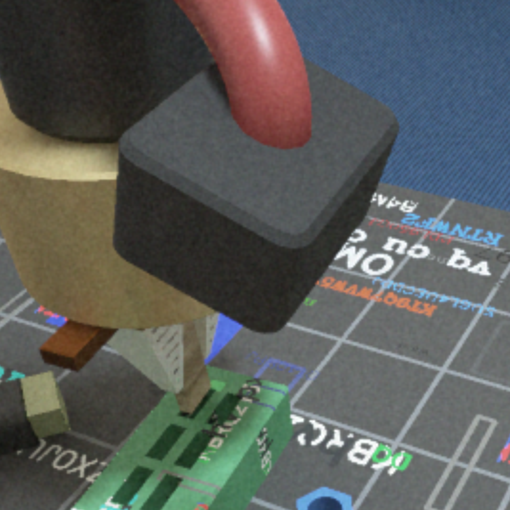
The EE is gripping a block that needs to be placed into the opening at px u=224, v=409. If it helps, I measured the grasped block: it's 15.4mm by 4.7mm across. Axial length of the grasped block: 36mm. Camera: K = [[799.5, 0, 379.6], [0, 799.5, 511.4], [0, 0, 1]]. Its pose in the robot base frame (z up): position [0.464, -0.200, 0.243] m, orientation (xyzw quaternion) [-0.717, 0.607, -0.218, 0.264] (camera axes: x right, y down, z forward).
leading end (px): (196, 398)
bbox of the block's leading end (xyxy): [180, 384, 211, 414]
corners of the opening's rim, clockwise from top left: (227, 392), (243, 396), (221, 427), (204, 422)
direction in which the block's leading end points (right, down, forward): [0.05, 0.63, 0.78]
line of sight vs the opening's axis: 48.3°
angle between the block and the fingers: 2.5°
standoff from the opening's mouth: 1.7 mm
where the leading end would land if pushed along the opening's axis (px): (197, 402)
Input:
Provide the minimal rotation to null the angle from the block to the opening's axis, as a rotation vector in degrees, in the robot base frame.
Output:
[2, 2, 0]
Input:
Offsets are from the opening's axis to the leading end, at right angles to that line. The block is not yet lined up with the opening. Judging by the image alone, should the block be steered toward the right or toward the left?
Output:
Toward the right
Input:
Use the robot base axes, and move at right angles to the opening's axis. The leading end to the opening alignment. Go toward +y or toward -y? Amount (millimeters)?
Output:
-y, 11.2 mm
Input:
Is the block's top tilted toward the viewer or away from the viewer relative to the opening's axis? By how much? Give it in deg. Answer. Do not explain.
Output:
toward, 0.6°
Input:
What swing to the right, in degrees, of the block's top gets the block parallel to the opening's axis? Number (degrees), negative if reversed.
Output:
2.5
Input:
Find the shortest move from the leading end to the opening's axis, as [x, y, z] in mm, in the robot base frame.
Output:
[-2.2, -11.2, 0.0]
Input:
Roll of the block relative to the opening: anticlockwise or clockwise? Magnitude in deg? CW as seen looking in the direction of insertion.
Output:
0.0°
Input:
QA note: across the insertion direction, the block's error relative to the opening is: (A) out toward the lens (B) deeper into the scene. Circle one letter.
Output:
B
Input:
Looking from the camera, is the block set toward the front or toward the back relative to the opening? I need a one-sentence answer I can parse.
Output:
It is set toward the back.
